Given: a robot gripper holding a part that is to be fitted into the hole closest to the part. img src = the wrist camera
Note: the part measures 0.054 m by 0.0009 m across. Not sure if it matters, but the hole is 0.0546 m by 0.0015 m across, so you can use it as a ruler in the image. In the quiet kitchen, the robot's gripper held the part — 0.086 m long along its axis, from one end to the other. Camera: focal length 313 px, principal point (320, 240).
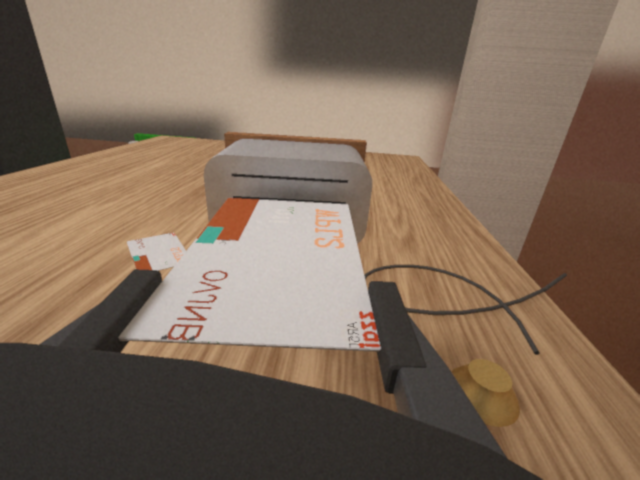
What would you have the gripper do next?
Shift the part 0.3 cm away from the viewer. Then push it straight in.

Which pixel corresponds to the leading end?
(288, 202)

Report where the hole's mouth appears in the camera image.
(289, 200)

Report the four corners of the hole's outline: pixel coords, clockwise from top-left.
(234, 195), (344, 201), (344, 204), (234, 198)

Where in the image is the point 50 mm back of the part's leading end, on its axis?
(273, 257)

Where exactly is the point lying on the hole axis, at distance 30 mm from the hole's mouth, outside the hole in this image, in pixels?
(283, 225)

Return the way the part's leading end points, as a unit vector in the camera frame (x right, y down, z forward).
[0.00, -0.45, 0.89]

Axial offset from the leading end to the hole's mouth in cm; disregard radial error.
1.0 cm

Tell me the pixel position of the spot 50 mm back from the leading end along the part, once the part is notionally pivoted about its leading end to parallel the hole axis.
(273, 256)

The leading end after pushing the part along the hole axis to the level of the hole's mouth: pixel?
(290, 195)

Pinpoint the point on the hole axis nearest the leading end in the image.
(287, 207)
